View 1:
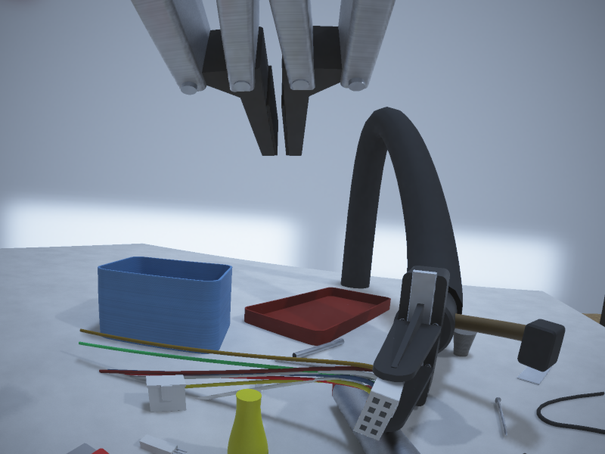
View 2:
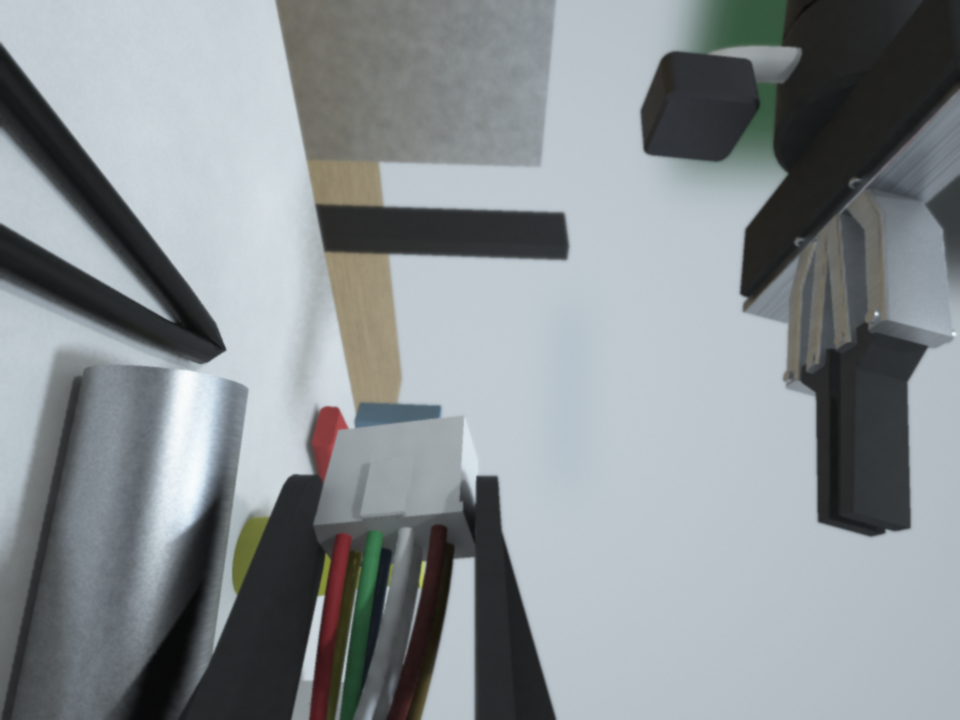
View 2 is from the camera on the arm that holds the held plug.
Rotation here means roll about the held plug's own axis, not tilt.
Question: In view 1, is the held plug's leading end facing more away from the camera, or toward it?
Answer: Toward
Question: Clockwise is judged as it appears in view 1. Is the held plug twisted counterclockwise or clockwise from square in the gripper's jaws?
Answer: Clockwise
